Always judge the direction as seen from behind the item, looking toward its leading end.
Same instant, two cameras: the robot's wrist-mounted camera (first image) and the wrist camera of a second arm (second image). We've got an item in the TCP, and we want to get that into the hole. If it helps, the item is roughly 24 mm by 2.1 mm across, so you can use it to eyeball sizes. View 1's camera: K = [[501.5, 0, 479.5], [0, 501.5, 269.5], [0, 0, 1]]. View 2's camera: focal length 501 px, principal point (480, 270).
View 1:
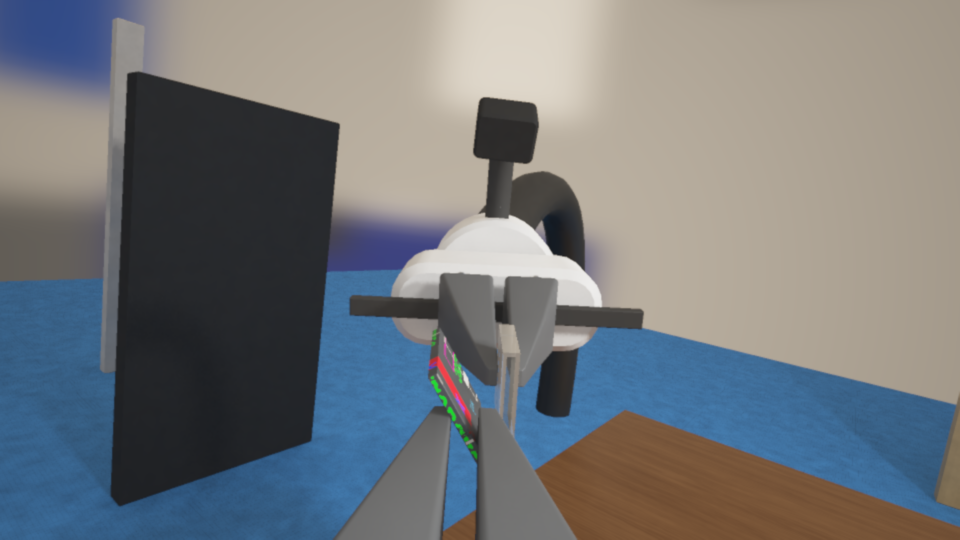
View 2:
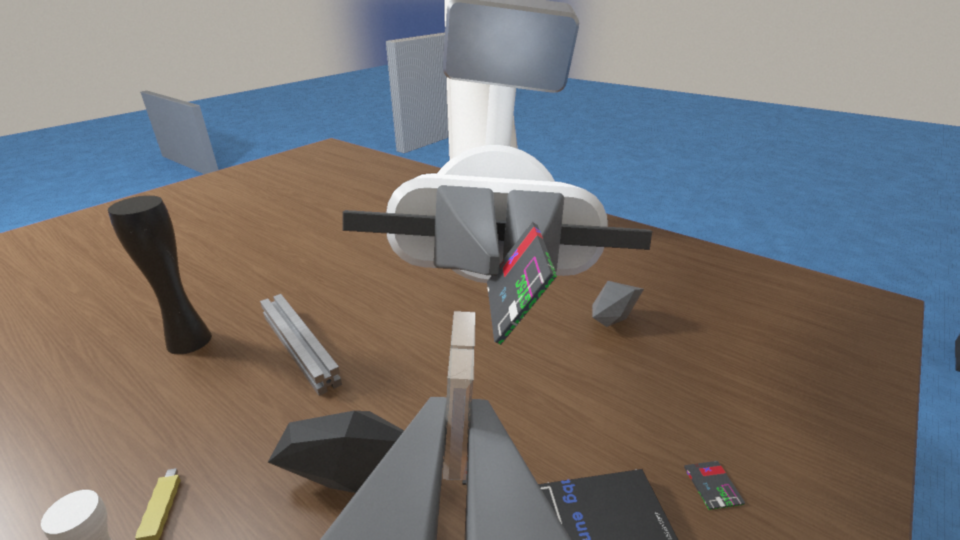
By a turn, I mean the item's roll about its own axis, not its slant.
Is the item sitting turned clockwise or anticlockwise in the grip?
Anticlockwise
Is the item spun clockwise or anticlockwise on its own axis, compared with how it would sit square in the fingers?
Anticlockwise
